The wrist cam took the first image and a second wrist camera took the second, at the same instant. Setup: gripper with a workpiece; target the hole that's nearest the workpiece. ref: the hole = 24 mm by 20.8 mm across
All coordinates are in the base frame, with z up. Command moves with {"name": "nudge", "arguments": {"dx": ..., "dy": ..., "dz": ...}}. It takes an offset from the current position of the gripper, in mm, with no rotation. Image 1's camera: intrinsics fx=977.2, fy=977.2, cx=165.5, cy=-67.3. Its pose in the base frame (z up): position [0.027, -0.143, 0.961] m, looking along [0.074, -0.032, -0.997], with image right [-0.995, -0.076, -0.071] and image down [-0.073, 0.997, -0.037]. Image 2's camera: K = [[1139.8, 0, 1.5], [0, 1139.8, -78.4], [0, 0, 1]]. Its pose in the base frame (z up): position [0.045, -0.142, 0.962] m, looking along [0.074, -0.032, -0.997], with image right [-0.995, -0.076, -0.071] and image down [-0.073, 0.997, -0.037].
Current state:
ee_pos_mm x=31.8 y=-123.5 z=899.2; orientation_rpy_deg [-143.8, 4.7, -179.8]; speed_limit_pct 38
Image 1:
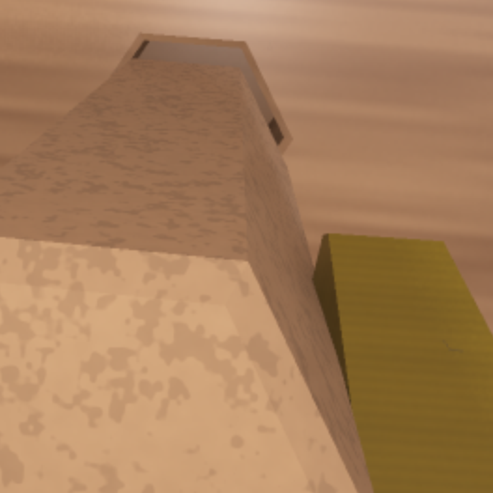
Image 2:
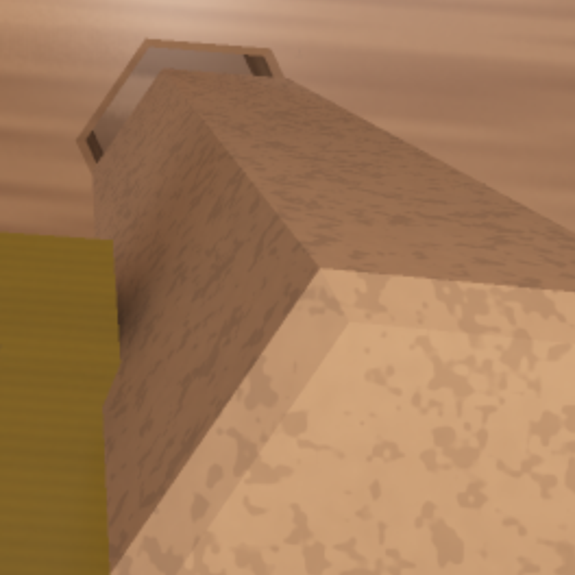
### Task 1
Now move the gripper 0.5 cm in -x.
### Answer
{"name": "nudge", "arguments": {"dx": -5.0, "dy": 0.0, "dz": 0.0}}
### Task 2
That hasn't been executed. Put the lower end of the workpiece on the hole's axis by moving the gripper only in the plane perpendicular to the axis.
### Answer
{"name": "nudge", "arguments": {"dx": 0.1, "dy": -0.3, "dz": 0.0}}
